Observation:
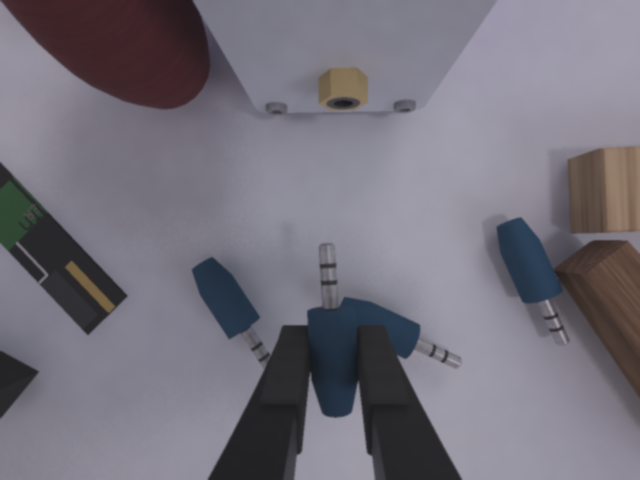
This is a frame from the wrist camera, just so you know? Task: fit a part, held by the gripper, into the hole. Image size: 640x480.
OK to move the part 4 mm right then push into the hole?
No. Tilt the part's tail end 3.1° left, pivoting on its tip. Then make that move, and push it straight in.

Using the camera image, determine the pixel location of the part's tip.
[326, 243]

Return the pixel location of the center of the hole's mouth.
[343, 103]

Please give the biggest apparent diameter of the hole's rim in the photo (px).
20

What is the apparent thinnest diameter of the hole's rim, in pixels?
7

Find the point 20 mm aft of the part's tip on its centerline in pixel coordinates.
[332, 338]

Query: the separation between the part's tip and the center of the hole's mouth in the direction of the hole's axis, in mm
29

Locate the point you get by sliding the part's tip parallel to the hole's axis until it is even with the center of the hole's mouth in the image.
[325, 104]
